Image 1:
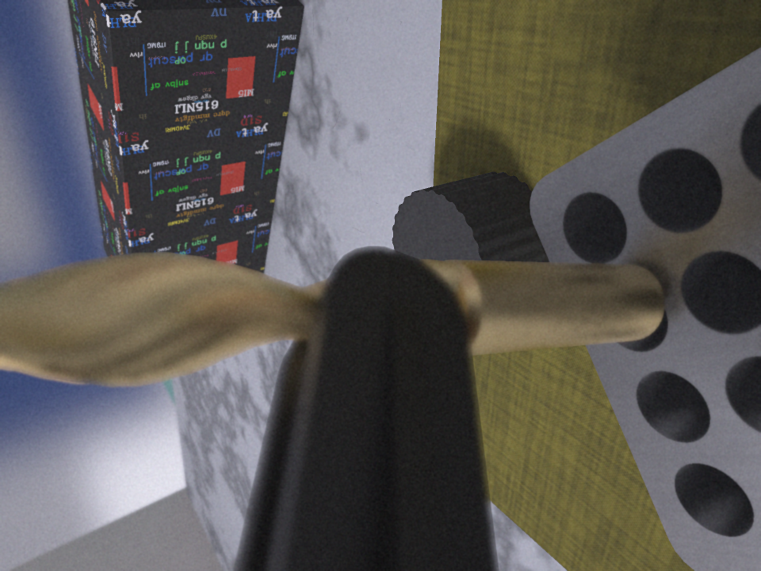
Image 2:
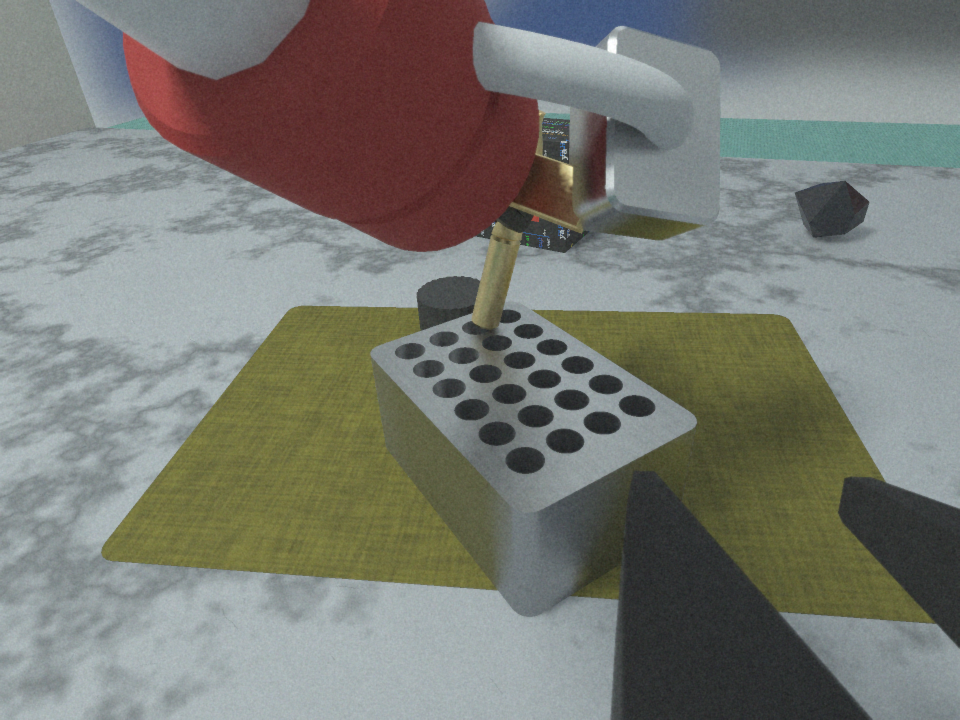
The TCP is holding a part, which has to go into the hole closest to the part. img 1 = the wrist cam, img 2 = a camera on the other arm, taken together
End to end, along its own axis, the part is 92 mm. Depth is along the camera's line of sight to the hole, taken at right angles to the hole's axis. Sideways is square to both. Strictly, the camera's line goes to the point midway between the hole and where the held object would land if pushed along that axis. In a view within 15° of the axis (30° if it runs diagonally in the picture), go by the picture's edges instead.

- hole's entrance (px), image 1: (631, 316)
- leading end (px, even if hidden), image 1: (633, 302)
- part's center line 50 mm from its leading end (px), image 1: (387, 310)
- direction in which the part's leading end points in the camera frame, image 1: [0.84, 0.00, 0.54]
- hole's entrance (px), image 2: (476, 327)
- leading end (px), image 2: (484, 324)
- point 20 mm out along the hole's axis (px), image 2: (474, 287)
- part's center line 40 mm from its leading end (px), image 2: (505, 240)
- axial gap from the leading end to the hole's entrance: 2.1 mm
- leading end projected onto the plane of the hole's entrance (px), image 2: (484, 328)
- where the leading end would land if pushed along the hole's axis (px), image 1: (640, 298)

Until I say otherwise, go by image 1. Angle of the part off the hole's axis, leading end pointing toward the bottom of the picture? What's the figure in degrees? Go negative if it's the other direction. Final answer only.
15

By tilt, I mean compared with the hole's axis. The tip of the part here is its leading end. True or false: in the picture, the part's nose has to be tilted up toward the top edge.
True

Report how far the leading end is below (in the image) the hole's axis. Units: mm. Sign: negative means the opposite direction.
-2.0

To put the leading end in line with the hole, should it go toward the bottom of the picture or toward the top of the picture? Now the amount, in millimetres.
down, 2.0 mm

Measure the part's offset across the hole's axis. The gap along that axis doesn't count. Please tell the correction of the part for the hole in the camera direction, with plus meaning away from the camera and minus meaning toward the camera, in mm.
+3.5 mm

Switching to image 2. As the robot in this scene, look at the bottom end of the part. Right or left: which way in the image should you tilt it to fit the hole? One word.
right

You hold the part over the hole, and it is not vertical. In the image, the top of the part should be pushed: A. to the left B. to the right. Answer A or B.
A

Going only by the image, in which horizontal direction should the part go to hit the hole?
Leftward

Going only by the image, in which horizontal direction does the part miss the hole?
Rightward
